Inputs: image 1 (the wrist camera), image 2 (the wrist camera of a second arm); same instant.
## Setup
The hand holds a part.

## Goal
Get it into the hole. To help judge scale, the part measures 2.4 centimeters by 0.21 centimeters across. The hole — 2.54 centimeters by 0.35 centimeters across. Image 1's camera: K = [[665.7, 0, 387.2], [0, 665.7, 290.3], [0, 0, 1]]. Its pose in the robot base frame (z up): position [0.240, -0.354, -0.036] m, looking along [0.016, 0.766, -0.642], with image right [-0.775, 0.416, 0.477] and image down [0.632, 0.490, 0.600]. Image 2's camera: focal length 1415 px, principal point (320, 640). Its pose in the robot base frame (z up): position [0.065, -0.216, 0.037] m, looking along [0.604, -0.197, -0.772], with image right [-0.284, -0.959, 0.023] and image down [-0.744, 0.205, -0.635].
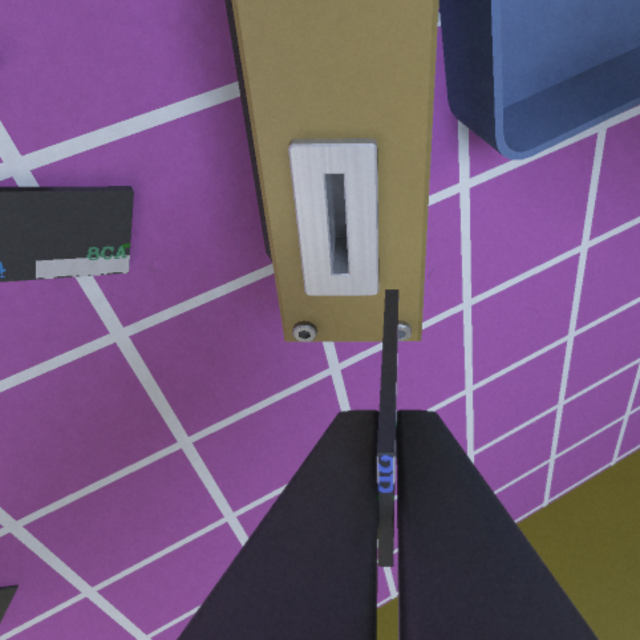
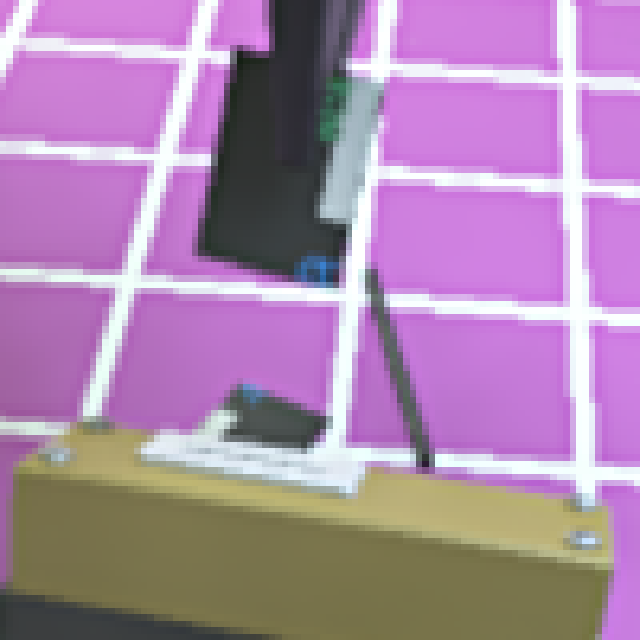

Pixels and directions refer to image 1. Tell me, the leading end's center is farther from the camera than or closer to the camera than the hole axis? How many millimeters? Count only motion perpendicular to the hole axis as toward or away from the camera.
Closer, 1.4 mm
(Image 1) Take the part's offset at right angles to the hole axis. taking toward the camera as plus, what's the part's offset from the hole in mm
+1.4 mm
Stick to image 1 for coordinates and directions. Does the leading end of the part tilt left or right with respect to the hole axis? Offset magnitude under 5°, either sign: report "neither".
neither
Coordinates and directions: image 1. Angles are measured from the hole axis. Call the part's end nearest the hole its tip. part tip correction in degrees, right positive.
-2.3
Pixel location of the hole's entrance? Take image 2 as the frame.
(254, 457)
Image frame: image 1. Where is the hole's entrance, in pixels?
(337, 228)
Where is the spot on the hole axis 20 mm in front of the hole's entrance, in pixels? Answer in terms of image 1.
(332, 296)
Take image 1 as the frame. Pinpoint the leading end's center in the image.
(391, 346)
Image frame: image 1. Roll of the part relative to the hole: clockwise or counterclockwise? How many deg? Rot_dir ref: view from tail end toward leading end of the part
0.0°
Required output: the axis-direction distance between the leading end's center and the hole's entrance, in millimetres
33.2 mm
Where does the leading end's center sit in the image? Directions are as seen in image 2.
(266, 274)
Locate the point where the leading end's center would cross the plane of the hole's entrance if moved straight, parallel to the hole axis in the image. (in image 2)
(246, 474)
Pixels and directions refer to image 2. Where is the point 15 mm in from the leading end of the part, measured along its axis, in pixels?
(286, 178)
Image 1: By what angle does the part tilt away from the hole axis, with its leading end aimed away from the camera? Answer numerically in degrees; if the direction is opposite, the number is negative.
5.9
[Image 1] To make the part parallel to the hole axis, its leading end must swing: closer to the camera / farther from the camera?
Closer
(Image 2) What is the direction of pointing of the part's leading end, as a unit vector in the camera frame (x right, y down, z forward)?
[-0.22, 0.90, 0.36]
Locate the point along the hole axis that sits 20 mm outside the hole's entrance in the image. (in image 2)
(265, 344)
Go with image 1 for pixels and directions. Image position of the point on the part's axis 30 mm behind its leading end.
(386, 502)
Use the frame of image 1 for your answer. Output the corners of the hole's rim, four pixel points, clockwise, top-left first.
(324, 174), (343, 174), (348, 274), (332, 274)
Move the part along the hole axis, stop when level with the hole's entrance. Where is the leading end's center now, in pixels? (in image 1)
(389, 224)
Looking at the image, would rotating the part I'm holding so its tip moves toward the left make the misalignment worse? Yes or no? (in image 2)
Yes
